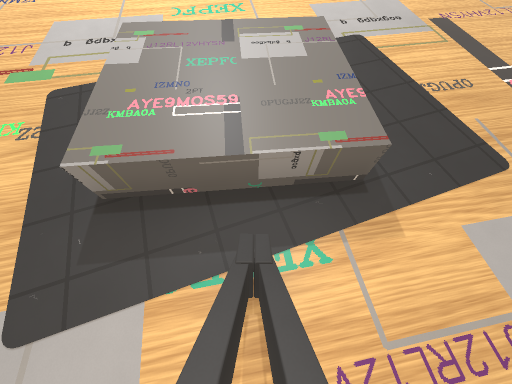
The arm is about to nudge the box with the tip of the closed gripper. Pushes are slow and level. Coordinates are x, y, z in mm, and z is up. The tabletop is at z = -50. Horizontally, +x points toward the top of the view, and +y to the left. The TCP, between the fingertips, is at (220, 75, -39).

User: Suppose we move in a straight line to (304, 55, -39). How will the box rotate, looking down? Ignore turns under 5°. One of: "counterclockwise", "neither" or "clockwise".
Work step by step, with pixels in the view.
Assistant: The push goes from (254, 249) to (279, 147).
In the view, it goes mostly up.
The center of mass is at (230, 93). Projected to the push's height, it's at (231, 102).
The push's line passes right of the center of mass.
Pushing up, right of the center of mass, turns it counterclockwise.
Answer: counterclockwise

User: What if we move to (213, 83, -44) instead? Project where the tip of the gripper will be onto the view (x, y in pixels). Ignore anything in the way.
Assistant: (241, 262)

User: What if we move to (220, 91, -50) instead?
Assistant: (230, 253)

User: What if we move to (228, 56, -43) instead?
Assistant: (283, 239)
